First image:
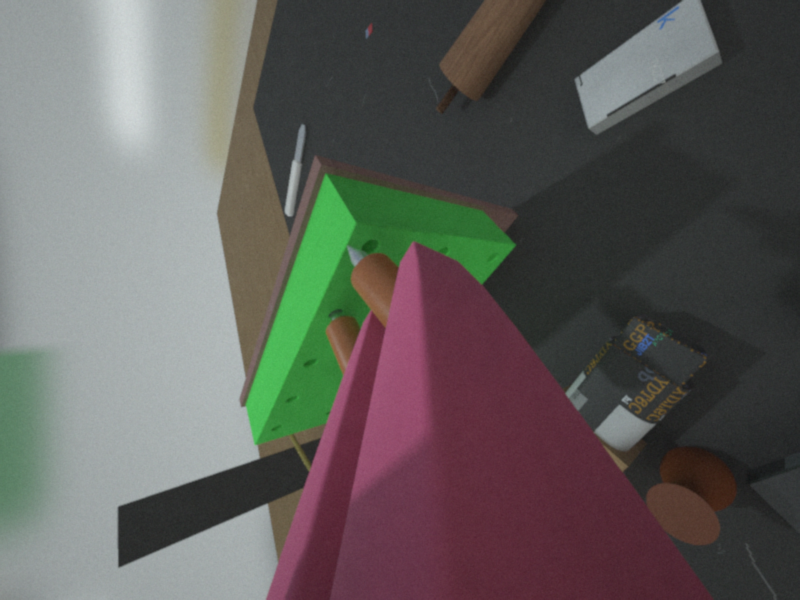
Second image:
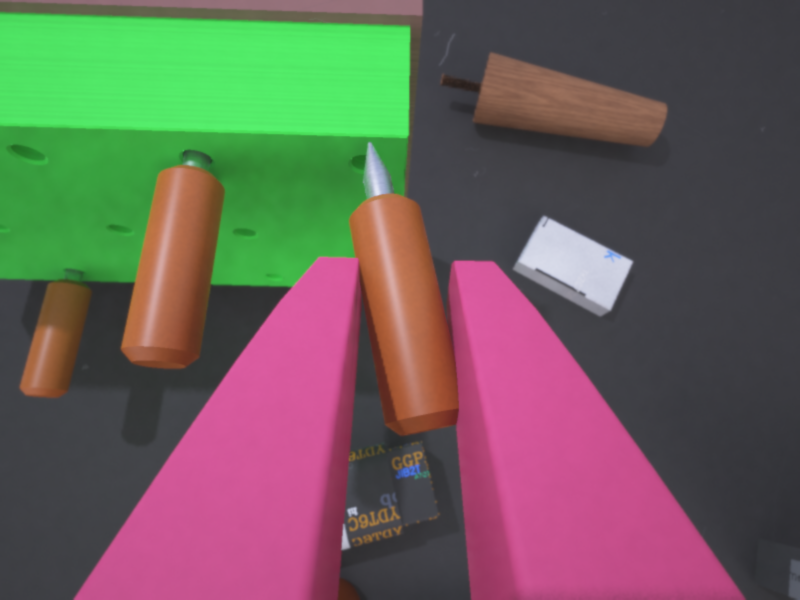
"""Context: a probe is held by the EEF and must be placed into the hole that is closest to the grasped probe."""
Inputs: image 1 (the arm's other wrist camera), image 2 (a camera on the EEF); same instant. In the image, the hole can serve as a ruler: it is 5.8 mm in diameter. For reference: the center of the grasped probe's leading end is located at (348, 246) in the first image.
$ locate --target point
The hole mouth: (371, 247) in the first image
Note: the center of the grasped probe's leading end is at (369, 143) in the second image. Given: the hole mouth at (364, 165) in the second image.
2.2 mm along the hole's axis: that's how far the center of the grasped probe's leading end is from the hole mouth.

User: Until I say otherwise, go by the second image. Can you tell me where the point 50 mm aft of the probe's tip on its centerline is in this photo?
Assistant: (425, 416)
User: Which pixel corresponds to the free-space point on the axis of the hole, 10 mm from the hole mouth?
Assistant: (362, 207)
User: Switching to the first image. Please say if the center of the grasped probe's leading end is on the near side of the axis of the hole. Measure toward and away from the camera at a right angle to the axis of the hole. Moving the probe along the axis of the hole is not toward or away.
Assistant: Yes
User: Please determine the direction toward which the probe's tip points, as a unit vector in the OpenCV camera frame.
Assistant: [-0.53, -0.58, 0.62]
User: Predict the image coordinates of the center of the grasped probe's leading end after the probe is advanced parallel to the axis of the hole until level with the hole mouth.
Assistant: (345, 241)
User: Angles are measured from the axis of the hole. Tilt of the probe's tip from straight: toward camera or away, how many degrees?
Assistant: Away, 9°
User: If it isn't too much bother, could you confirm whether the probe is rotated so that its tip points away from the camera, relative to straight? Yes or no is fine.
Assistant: Yes
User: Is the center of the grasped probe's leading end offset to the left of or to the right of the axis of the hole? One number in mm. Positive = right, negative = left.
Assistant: -6.1
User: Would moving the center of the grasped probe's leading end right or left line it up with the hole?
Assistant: Right
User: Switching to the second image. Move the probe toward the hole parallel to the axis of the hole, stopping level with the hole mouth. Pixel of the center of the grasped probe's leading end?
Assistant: (370, 133)
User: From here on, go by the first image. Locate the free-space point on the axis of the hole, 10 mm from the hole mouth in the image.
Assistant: (383, 268)
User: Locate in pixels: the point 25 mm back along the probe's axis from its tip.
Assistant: (389, 292)
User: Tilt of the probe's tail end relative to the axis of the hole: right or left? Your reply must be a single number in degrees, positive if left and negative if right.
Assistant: -8
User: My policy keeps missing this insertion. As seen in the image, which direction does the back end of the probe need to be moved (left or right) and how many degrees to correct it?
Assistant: Left, 8 degrees
